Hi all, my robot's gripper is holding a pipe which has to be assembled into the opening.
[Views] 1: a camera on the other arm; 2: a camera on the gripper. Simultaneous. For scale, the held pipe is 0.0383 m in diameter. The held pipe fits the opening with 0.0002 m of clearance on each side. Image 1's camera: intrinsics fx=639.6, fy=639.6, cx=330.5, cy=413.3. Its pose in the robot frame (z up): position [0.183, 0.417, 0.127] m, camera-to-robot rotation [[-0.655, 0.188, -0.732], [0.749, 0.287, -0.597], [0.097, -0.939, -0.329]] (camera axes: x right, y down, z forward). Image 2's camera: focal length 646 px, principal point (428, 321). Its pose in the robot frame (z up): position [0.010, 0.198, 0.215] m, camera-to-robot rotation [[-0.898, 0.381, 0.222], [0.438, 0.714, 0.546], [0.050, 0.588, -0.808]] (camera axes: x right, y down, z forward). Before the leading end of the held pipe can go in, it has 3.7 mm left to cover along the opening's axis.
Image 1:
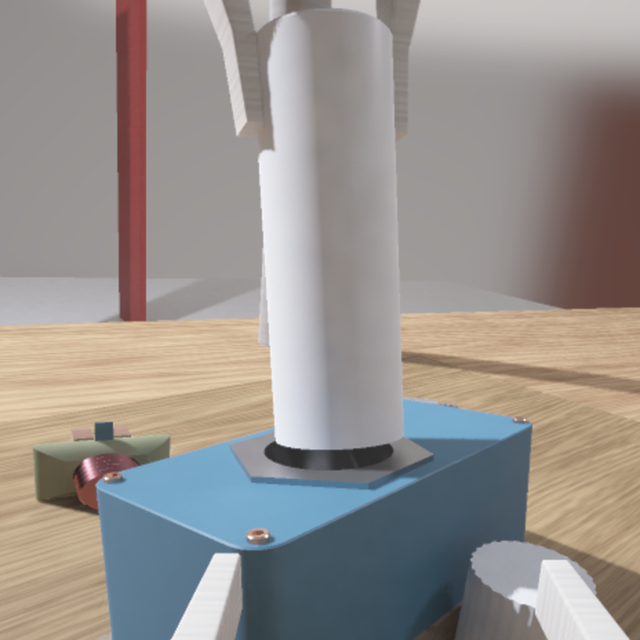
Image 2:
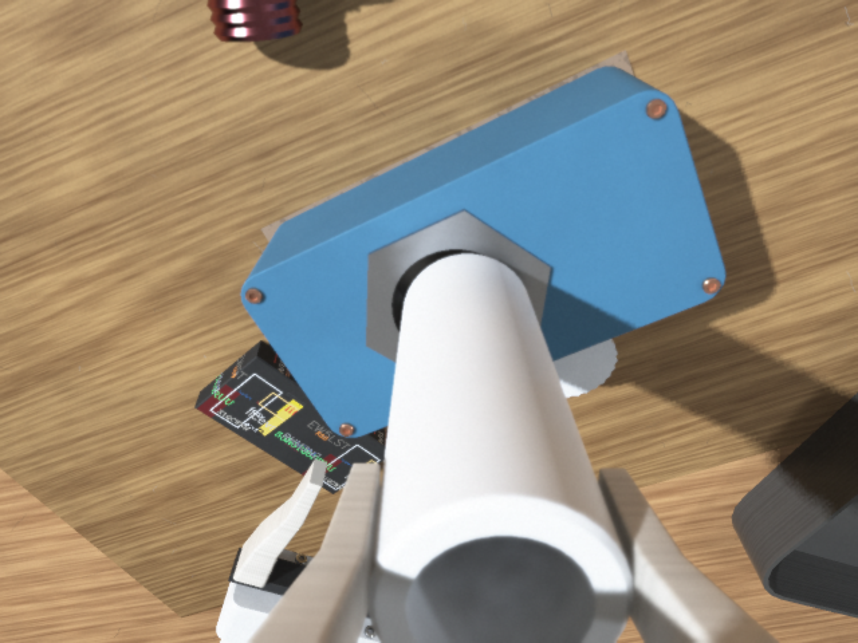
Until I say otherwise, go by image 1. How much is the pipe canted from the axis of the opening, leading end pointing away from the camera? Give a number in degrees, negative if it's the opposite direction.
-5
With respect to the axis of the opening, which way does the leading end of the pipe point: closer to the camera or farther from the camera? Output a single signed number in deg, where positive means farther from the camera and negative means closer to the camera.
-5
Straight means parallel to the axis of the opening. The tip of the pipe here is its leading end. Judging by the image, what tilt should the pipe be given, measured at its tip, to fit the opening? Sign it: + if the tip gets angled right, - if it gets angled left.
-2°
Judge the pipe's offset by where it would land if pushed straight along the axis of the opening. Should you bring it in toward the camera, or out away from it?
In toward the camera
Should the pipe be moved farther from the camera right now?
No
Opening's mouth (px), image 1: (328, 449)
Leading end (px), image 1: (339, 436)
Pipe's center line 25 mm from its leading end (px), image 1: (335, 352)
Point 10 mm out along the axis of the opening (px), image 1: (328, 416)
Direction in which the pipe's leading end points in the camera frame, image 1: [0.05, 0.99, 0.15]
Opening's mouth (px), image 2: (455, 308)
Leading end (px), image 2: (466, 315)
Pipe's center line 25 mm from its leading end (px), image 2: (470, 351)
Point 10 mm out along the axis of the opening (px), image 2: (455, 324)
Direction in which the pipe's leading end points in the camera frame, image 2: [0.01, -0.39, 0.92]
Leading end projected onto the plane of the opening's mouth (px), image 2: (466, 309)
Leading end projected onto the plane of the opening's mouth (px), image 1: (339, 448)
